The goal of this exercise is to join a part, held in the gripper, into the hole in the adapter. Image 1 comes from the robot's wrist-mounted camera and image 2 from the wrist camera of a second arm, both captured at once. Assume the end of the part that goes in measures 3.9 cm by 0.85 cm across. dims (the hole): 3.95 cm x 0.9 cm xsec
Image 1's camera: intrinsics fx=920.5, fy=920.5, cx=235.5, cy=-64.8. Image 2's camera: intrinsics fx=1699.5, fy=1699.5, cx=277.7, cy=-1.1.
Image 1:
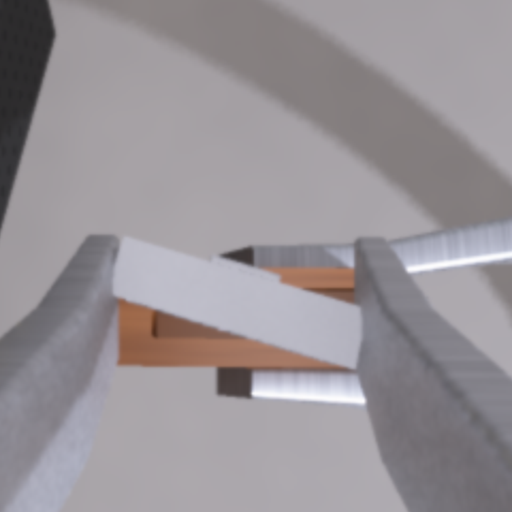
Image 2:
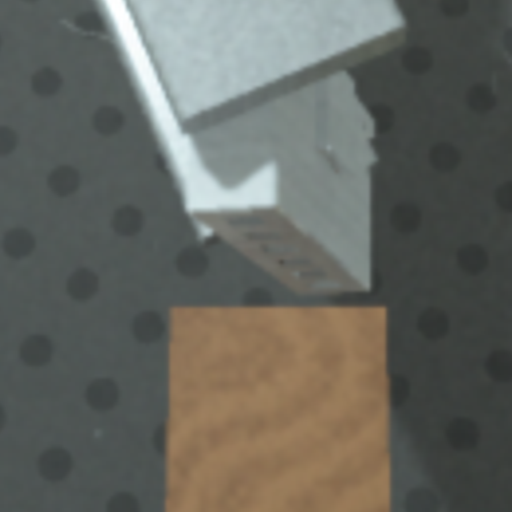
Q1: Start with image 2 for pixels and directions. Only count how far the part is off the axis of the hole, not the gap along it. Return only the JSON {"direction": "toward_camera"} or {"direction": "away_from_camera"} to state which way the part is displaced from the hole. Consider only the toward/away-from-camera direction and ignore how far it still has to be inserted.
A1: {"direction": "away_from_camera"}
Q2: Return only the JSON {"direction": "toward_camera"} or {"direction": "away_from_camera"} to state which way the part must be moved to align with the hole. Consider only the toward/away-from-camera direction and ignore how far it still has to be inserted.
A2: {"direction": "toward_camera"}
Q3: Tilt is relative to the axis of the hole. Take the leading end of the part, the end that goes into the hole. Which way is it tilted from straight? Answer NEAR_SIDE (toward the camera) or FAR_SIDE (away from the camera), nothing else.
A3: FAR_SIDE
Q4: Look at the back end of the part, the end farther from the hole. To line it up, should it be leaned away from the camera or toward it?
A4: Away
